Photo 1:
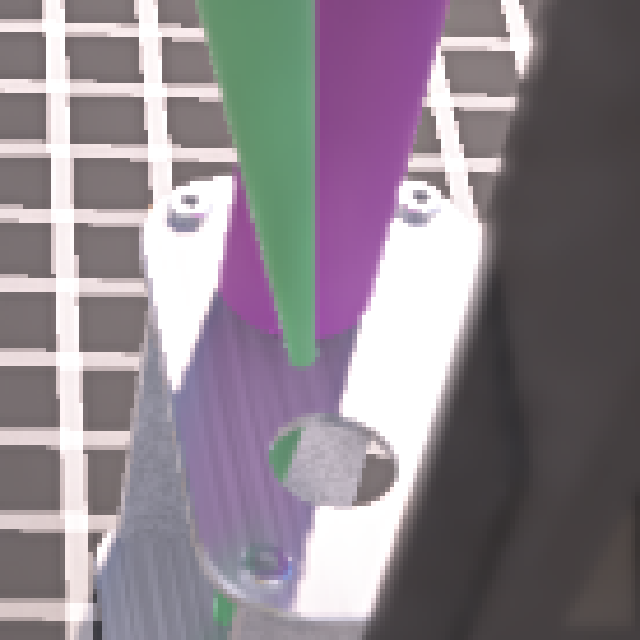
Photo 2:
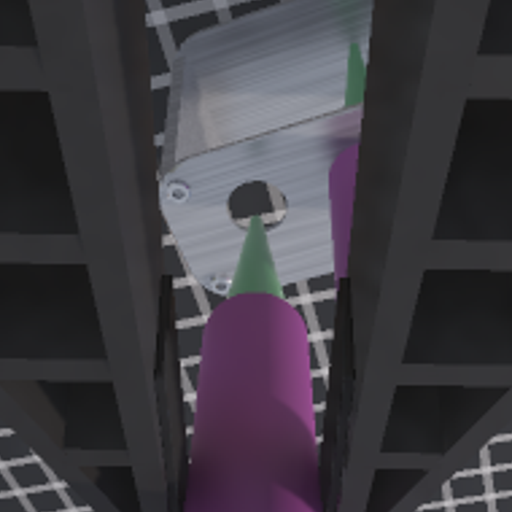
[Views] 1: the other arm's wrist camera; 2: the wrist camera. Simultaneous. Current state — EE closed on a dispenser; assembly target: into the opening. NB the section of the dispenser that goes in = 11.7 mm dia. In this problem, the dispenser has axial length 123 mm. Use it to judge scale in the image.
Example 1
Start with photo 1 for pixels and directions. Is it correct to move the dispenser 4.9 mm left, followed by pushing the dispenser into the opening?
Not yet. That move goes the wrong way. Tilt the dispenser's back end 15° right, pivoting on its tip. Move the dispenser 4.9 mm right. Then slide it straight in.
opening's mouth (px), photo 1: (334, 460)
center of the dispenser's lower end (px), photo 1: (303, 358)
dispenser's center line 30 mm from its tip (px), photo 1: (265, 67)
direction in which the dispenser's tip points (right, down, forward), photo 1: [0.21, 0.63, 0.75]
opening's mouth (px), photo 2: (257, 207)
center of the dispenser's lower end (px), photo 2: (256, 220)
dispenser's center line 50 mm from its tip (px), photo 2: (255, 334)
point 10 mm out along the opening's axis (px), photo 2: (256, 237)
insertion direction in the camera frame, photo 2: [0.00, -0.77, 0.64]
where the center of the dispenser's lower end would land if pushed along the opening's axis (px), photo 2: (256, 186)
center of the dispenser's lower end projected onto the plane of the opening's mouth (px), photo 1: (282, 449)

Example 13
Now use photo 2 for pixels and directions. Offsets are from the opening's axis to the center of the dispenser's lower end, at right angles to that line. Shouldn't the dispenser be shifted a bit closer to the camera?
No

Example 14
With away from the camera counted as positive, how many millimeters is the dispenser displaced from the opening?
-4.9 mm
